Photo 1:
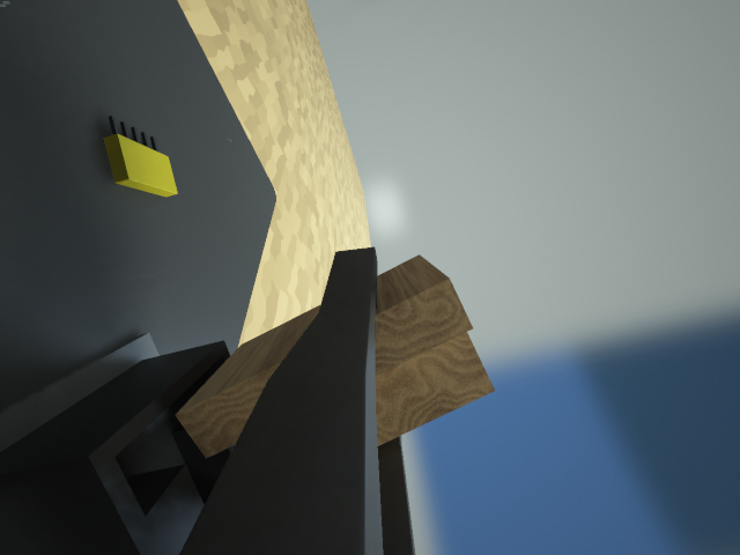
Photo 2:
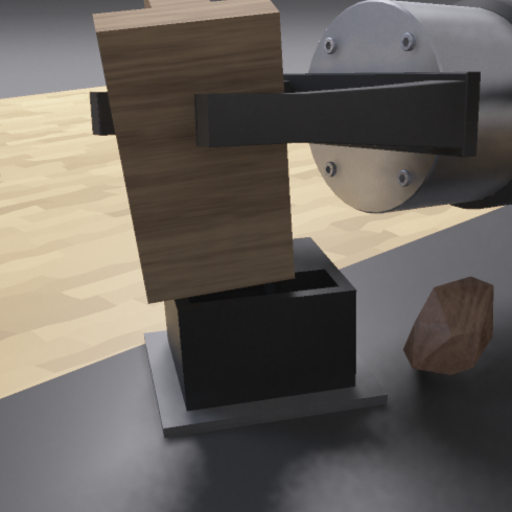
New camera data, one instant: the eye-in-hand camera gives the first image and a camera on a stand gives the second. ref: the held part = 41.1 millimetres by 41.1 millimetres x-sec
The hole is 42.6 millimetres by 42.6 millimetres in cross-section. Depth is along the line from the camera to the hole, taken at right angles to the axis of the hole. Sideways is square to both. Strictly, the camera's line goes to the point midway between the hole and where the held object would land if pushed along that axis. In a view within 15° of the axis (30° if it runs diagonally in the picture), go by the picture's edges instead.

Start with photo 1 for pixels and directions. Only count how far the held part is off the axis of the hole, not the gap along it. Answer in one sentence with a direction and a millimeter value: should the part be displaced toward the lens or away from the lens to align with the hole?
It should be displaced 9.7 mm toward the lens.
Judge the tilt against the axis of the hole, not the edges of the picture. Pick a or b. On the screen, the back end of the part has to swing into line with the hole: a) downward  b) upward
a
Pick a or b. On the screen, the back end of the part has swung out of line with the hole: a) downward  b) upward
b
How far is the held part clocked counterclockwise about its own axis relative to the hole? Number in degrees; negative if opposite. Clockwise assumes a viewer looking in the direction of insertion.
0
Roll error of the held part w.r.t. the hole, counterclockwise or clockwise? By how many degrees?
0 degrees
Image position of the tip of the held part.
(250, 425)
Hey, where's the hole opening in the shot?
(210, 460)
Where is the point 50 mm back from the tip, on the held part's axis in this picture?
(392, 356)
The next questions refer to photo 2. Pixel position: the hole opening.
(251, 269)
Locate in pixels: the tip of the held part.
(210, 253)
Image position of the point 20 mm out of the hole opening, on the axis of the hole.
(248, 205)
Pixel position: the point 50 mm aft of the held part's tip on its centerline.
(189, 88)
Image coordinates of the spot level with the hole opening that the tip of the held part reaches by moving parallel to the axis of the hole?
(212, 273)
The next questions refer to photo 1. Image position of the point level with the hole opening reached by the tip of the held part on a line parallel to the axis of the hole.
(231, 429)
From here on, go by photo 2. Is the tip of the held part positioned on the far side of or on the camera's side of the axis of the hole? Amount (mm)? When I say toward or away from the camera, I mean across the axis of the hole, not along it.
camera's side, 1.9 mm
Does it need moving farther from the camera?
Yes.
